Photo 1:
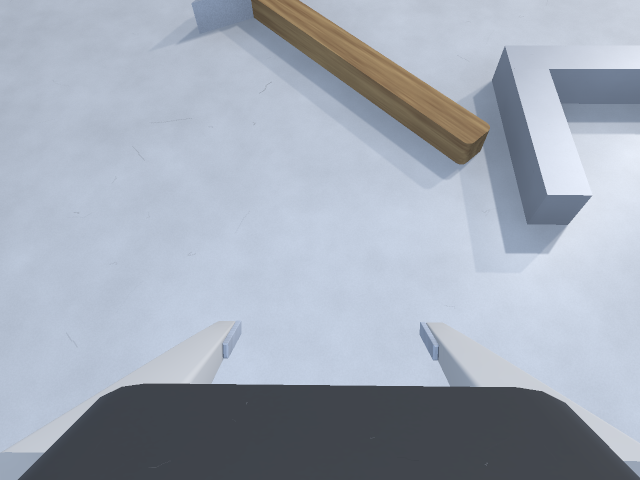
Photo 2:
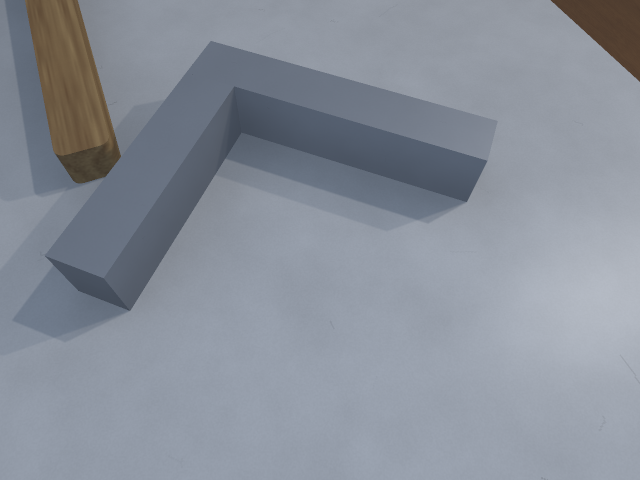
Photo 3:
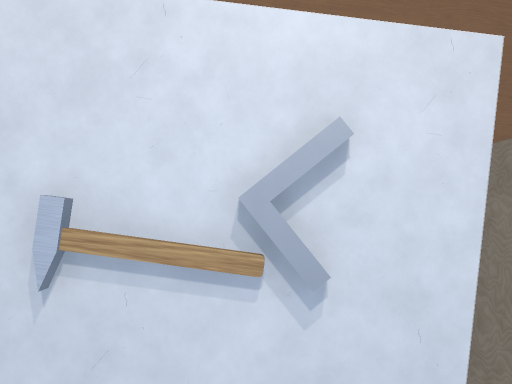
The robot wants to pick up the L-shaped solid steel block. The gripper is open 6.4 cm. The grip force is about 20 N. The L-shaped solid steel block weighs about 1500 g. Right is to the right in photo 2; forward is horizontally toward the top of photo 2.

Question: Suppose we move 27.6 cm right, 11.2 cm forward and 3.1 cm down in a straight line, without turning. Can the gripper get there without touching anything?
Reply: Yes
